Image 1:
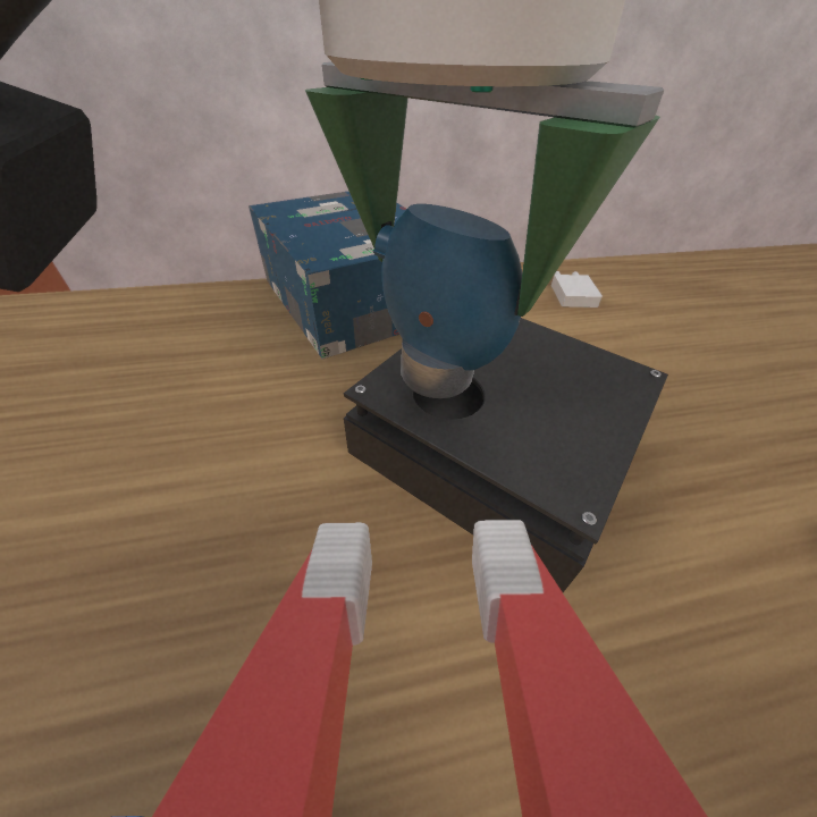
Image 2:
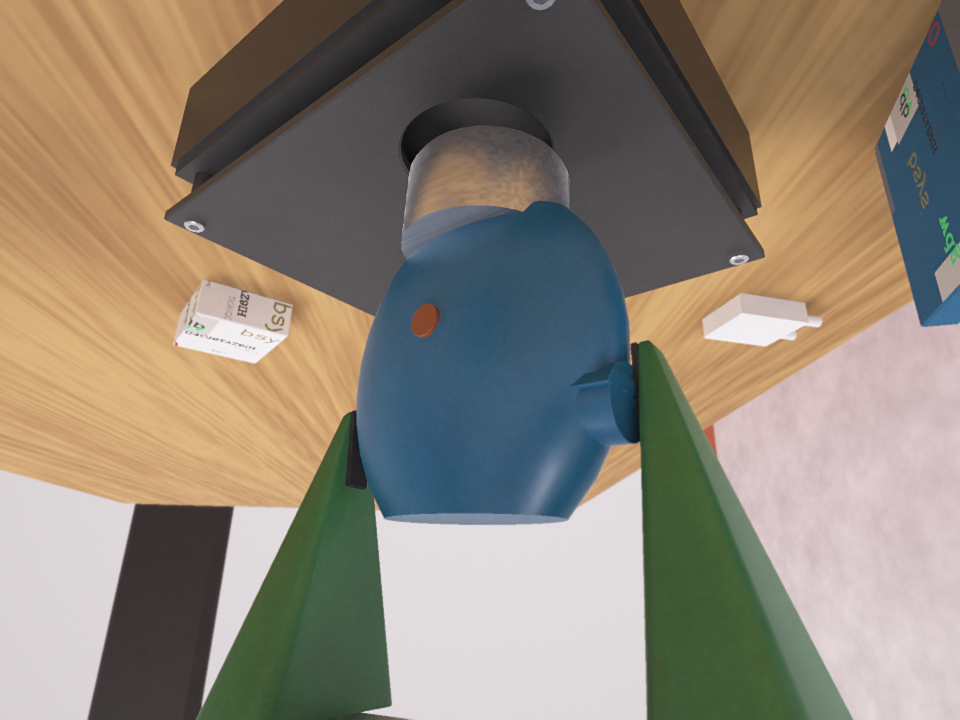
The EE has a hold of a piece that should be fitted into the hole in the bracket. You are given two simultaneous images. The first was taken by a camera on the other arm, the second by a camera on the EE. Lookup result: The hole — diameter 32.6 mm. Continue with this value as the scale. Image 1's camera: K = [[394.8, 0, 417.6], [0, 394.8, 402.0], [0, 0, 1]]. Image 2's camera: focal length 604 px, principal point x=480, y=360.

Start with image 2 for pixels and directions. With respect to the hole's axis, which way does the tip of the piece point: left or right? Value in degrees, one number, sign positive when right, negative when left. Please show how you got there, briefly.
Tip at x=489, y=178
50 mm back along its center line: x=474, y=420
If it were straight, that would be at x=484, y=419
The difference has a component of 10.5 px left
At about 5.8 px/mm, that's 10.5 / 5.8 = 1.8 mm
Its tail end leans asin(1.8 / 50) = 2° that way, so its tip points right
Answer: 2
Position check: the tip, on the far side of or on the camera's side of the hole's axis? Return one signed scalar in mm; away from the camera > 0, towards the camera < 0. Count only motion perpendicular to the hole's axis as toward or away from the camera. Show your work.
Image 2: tip at x=489, y=178, hole at x=476, y=157
Image 1: tip at x=436, y=374, hole at x=448, y=392
Let g be the gap along the axis, d the offset away from image 2's camera, and s the offset to the right in image 2
s ≈ 2.8 mm
In image 2 it looks 3.9 mm out along the axis: 0.77 g + 0.64 d - 0.01 s = 3.9
In image 1 it looks -6.4 mm across the axis (right is positive): 0.92 d - 0.39 s = -6.4
Solving: g = 9.9 mm, d = -5.8 mm
Answer: -5.8
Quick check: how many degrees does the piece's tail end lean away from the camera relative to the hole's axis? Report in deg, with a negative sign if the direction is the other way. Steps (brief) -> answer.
Tip at x=489, y=178
50 mm back along its center line: x=474, y=420
If it were straight, that would be at x=484, y=419
The difference has a component of 1.7 px away from the camera
At about 1.54 px/mm, that's 1.7 / 1.54 = 1.1 mm
Its tail end leans asin(1.1 / 50) = 1° that way, so its tip points towards the camera
Answer: 1
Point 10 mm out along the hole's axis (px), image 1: x=450, y=376
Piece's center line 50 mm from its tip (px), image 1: x=450, y=269
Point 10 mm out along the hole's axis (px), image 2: x=475, y=196
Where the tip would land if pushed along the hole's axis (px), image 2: x=490, y=139
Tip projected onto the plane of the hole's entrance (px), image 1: x=434, y=390
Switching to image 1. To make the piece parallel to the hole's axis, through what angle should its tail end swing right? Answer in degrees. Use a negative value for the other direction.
-2
